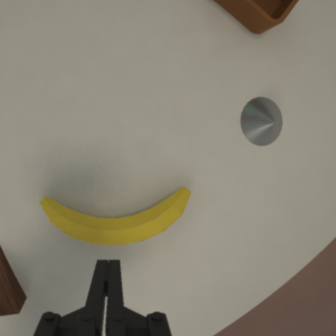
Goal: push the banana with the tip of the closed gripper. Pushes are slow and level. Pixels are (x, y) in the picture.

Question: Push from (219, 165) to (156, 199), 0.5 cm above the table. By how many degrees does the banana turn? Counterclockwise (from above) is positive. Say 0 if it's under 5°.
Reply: 0
